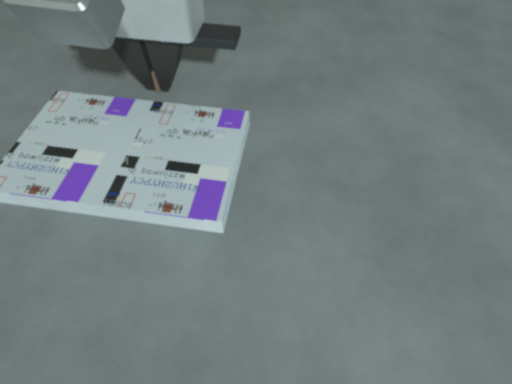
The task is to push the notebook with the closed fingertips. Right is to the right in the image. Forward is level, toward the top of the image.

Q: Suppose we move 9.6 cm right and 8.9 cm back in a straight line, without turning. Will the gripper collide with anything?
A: Yes
